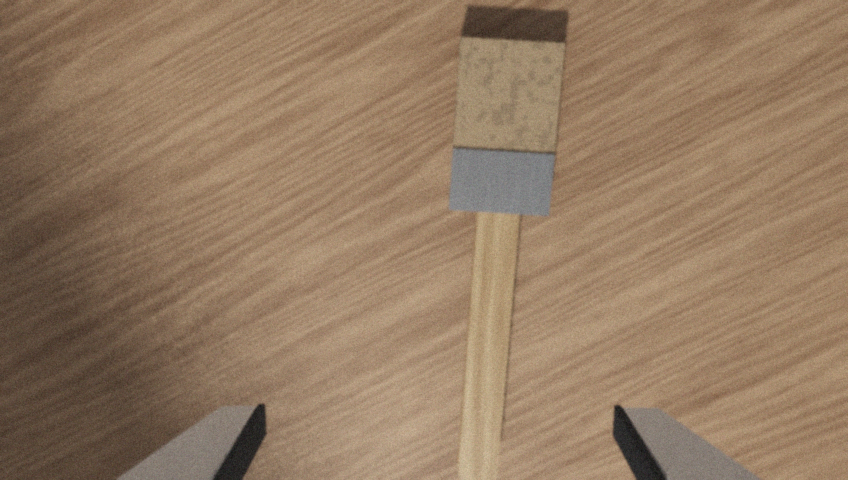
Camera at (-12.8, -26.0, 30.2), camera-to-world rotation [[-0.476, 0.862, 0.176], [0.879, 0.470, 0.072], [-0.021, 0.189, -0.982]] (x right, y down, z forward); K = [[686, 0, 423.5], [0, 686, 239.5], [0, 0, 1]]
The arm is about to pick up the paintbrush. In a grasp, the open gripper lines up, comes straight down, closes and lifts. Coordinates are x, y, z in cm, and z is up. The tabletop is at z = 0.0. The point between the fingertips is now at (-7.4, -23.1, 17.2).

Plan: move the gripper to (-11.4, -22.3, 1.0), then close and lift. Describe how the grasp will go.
It's held firmly, and lifts cleanly.

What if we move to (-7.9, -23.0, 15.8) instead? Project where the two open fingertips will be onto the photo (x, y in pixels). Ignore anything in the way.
(296, 374) and (611, 375)

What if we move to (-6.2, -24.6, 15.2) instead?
(207, 393) and (507, 394)

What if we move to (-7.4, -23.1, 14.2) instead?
(296, 364) and (582, 365)

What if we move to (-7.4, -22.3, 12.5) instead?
(333, 353) and (592, 354)
